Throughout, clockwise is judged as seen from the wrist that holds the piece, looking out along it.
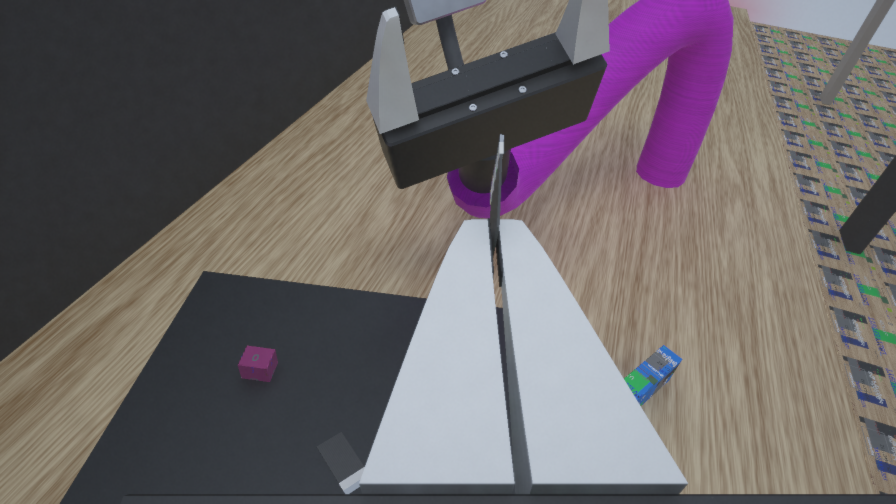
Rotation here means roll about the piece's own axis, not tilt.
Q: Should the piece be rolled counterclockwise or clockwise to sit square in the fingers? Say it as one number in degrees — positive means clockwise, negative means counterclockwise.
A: -5
